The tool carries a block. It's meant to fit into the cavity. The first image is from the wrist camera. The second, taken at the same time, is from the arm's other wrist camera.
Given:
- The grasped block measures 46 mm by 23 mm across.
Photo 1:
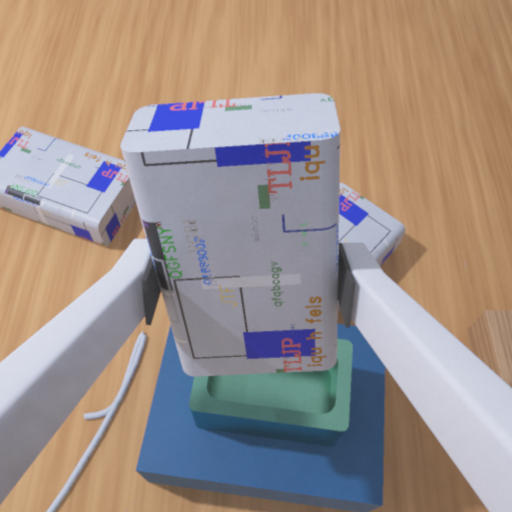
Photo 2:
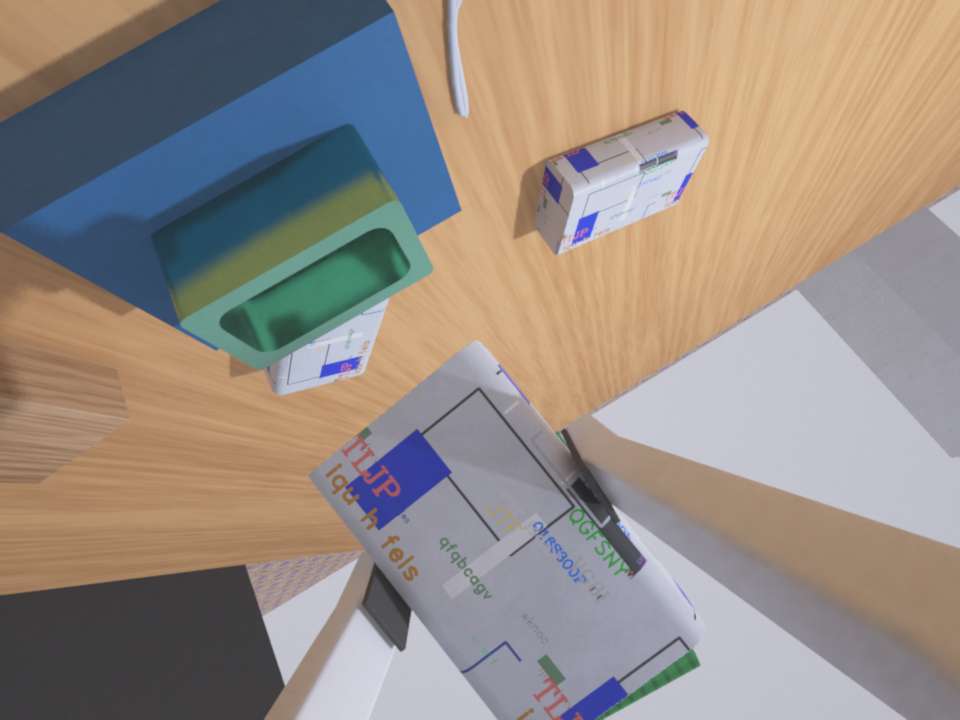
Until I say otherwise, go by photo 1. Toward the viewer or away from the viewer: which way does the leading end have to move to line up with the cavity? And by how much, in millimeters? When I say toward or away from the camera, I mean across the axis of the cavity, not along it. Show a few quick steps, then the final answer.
Photo 1: leading end at [259, 343], cavity at [273, 374]
Photo 2: leading end at [399, 405], cavity at [321, 294]
Let g be the gap along the axis, d the offset away from photo 1's camera, and s the offset to the right in photo 1
s ≈ -5.9 mm
In photo 1 it looks 8.4 mm out along the axis: 0.32 g + 0.95 d + 0.04 s = 8.4
In photo 2 it looks 29.1 mm out along the axis: 0.82 g + 0.56 d + 0.13 s = 29.1
Solving: g = 39.2 mm, d = -4.1 mm
Answer: Away, 4.1 mm

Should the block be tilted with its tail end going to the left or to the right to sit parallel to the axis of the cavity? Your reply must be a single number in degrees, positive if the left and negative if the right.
-9

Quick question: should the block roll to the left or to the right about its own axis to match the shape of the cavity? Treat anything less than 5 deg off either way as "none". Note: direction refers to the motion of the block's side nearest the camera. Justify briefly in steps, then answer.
Across its leading end, its midline runs from [185, 347] to [334, 340]
Matched to the cavity, that would run from [187, 339] to [334, 347]
So it's rolled about 8° to the right
Answer: Left

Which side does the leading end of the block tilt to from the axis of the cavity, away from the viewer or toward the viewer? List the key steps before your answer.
Leading end at [259, 343]
50 mm back along its center line: [242, 210]
If it were straight, that would be at [265, 262]
The difference has a component of 57.0 px away from the viewer
At about 3.54 px/mm, that's 57.0 / 3.54 = 16.1 mm
Its tail end leans asin(16.1 / 50) = 19° that way, so its leading end points toward the viewer
Answer: Toward
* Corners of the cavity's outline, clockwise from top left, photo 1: [216, 334], [339, 351], [334, 415], [204, 397]
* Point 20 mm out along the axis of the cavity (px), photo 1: [276, 355]
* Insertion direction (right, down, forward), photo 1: [-0.04, 0.50, 0.87]
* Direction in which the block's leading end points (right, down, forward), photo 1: [0.07, 0.76, 0.65]
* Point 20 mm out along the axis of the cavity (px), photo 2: [350, 355]
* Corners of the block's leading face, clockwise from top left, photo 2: [301, 480], [473, 339], [482, 341], [339, 458]
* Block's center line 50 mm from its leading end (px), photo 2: [539, 582]
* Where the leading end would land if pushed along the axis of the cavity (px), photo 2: [334, 275]
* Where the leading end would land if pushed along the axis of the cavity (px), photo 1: [256, 382]
